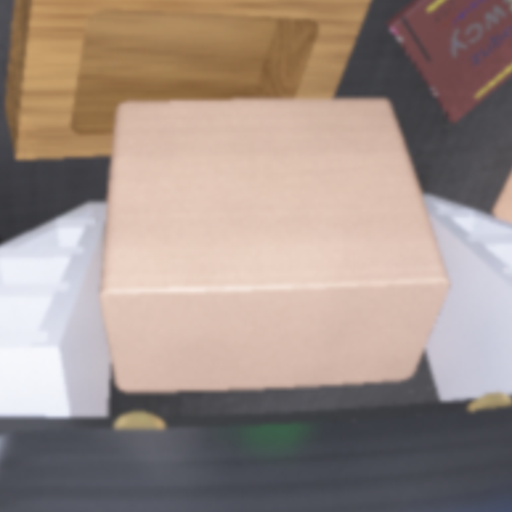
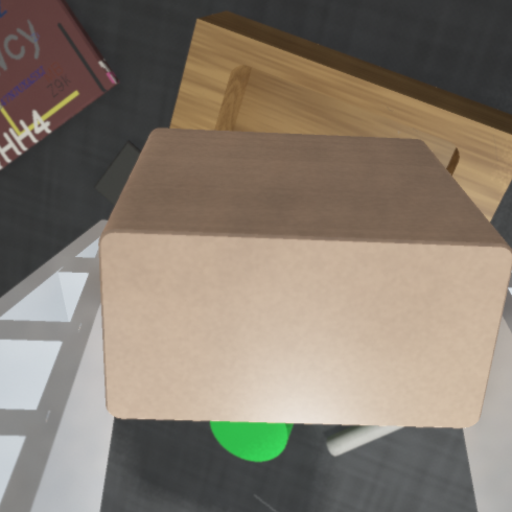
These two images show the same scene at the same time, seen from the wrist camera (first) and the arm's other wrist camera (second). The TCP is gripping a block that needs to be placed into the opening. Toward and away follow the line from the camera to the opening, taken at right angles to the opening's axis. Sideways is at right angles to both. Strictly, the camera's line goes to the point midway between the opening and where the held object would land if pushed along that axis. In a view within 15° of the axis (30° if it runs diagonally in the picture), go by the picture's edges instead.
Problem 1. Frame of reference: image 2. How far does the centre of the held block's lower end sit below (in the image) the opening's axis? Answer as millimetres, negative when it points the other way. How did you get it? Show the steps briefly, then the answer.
Leading end at (284, 204), opening at (322, 165)
Gap along the axis ≈ 26.7 mm
Pushed straight in, it lands at (315, 160)
Its miss has a component of 4.3 px toward the top of the picture
Scale that way ≈ 4.31 px/mm
Offset = 4.3 / 4.31 = 1.0 mm
So: -1.0

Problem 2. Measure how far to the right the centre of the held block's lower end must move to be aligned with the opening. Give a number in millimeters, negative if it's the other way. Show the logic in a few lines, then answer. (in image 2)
Leading end at (284, 204), opening at (322, 165)
Gap along the axis ≈ 26.7 mm
Pushed straight in, it lands at (315, 160)
Its miss has a component of 7.3 px to the left
Scale that way ≈ 4.48 px/mm
Offset = 7.3 / 4.48 = 1.6 mm
So: 1.6

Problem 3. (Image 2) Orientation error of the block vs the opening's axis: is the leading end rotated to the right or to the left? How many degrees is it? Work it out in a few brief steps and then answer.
Leading end at (284, 204)
30 mm back along its center line: (295, 289)
If it were straight, that would be at (230, 280)
The difference has a component of 62.9 px to the right
At about 6.88 px/mm, that's 62.9 / 6.88 = 9.1 mm
Its rear end leans asin(9.1 / 30) = 18° that way, so its leading end points to the left
So: left, 18°

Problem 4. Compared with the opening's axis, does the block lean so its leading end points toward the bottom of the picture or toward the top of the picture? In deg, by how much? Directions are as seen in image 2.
up, 1°

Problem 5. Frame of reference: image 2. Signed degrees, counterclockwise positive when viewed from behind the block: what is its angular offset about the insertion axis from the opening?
+14

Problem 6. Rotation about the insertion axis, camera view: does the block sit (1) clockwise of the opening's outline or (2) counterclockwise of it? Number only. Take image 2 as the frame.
2
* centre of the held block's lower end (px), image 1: (252, 156)
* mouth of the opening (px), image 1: (197, 75)
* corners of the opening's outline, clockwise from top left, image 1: (88, 9), (323, 20), (283, 129), (68, 135)
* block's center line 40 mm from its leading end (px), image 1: (272, 336)
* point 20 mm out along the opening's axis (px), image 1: (231, 133)
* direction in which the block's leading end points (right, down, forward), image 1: [-0.02, -0.70, 0.71]
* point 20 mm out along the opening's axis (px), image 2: (301, 197)
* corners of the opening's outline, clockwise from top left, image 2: (234, 60), (465, 147), (409, 268), (199, 181)
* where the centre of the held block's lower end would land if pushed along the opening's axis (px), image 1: (205, 77)

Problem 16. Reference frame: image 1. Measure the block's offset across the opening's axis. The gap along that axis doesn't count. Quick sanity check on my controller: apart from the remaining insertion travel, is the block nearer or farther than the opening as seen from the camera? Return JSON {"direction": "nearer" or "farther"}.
{"direction": "farther"}

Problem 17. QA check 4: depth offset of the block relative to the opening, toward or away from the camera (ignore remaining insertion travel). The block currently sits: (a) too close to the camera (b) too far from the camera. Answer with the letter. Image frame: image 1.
b

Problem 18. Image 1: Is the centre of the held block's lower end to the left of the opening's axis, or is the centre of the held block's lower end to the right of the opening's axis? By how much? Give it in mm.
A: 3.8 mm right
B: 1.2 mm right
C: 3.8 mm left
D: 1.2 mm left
B
